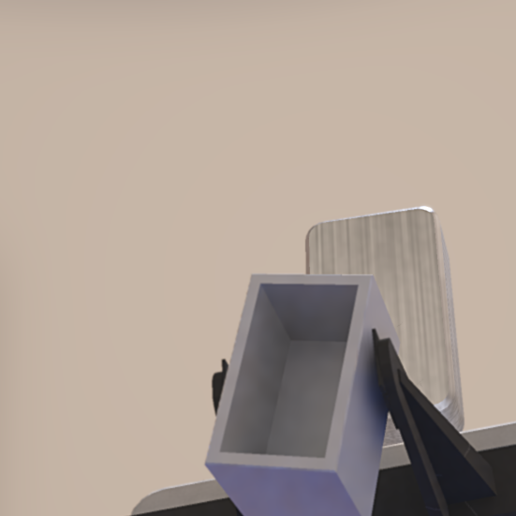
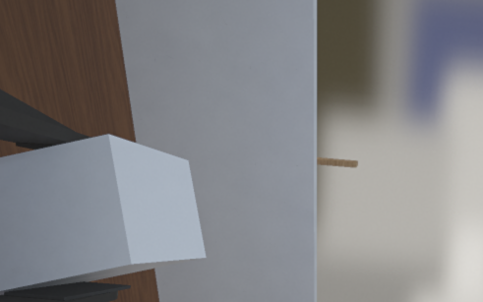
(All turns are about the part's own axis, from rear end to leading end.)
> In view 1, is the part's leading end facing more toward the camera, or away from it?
toward

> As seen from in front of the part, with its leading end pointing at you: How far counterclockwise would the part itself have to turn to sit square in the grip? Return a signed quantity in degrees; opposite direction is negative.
15.6
